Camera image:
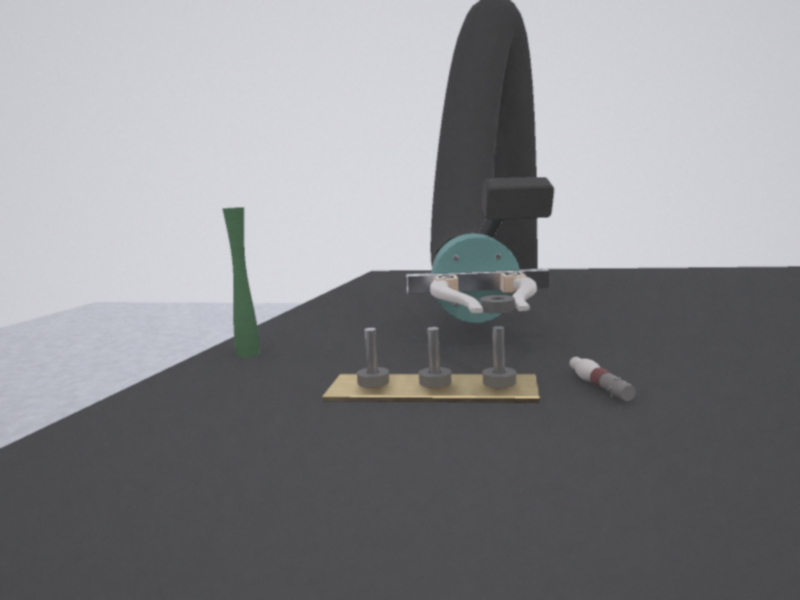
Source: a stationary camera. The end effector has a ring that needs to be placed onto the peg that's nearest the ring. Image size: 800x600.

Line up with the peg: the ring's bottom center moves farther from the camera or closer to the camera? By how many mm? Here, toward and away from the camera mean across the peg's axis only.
Can't tell exactly from this view: probably between 7 mm closer and 5 mm farther. A closer look or another angle would help.

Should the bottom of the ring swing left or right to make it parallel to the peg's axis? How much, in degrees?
0 deg

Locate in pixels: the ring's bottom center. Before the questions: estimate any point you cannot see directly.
(497, 310)

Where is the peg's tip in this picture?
(498, 327)

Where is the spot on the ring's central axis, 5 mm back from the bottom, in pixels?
(497, 302)

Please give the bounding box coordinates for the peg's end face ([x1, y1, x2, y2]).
[492, 326, 503, 329]

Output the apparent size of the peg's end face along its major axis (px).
11 px

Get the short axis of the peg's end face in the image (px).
3 px

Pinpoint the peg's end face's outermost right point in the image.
(503, 327)

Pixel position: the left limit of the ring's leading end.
(480, 310)

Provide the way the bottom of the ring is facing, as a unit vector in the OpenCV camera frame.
[0.05, 0.98, 0.19]

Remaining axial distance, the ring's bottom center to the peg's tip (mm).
12 mm

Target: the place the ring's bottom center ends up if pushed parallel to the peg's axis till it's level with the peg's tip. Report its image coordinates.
(498, 327)
